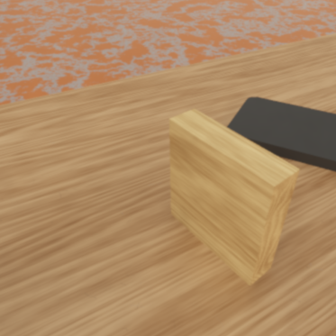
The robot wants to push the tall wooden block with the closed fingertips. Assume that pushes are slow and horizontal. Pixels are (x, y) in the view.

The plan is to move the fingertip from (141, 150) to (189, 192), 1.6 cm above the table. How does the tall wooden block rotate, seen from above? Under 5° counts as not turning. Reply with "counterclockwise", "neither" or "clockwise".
neither
